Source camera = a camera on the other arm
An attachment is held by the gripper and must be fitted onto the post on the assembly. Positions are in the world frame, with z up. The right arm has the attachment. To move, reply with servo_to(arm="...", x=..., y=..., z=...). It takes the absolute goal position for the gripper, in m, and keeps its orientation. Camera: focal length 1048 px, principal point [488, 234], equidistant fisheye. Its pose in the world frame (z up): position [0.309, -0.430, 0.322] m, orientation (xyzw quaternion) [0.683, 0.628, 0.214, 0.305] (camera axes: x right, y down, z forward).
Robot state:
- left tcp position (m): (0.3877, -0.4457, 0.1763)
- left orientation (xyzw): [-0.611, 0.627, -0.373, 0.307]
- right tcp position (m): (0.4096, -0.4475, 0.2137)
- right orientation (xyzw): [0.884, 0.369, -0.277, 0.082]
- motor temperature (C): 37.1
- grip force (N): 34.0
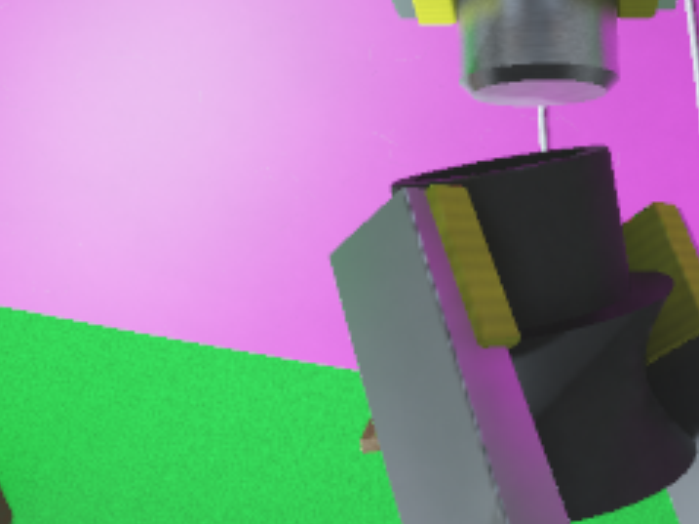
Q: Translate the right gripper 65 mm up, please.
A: servo_to(arm="right", x=0.4096, y=-0.4475, z=0.2787)
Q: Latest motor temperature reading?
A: 37.1 C
